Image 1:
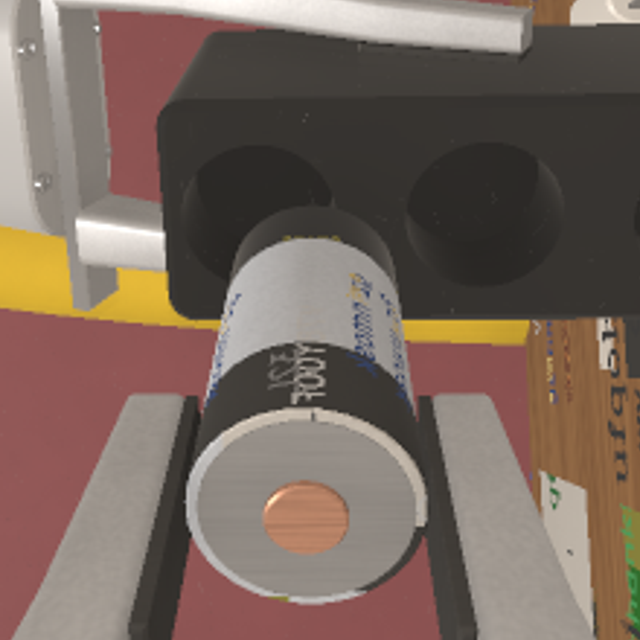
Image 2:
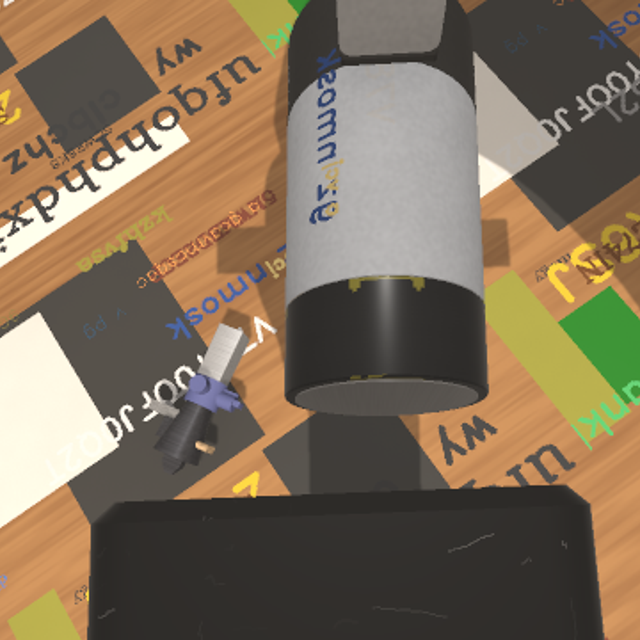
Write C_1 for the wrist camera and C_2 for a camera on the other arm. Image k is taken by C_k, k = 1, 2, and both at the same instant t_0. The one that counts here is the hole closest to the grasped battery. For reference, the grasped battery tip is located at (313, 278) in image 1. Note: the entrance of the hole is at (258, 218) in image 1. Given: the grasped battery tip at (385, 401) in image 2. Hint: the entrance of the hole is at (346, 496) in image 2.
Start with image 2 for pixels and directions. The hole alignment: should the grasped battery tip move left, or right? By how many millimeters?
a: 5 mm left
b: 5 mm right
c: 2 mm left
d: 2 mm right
a
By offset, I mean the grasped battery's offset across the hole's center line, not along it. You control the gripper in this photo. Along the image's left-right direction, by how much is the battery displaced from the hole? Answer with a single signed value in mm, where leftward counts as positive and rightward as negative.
-5 mm
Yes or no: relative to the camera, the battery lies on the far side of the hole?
Yes
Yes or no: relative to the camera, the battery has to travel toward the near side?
Yes
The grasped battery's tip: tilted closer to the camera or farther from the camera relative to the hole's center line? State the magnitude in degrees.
0°
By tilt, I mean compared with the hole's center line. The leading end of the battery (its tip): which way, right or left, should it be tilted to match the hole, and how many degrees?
Right, 2°
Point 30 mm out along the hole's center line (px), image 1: (244, 305)
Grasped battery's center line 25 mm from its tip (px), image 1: (310, 371)
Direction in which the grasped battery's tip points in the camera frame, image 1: [0.04, -0.32, 0.95]
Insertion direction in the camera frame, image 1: [0.03, -0.29, 0.96]
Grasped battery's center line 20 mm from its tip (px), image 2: (383, 255)
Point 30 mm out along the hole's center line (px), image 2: (337, 238)
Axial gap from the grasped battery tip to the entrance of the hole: 12 mm
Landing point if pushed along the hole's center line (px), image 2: (390, 496)
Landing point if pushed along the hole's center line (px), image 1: (314, 245)
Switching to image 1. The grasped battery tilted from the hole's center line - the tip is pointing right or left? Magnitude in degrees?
0°
